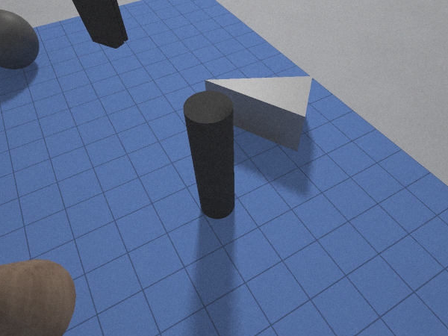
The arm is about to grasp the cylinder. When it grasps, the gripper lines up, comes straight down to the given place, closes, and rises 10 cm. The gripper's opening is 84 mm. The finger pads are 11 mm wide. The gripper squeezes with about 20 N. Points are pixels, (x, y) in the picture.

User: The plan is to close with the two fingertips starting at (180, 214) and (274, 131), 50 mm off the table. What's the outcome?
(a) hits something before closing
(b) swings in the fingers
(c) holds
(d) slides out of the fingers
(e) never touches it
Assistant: d
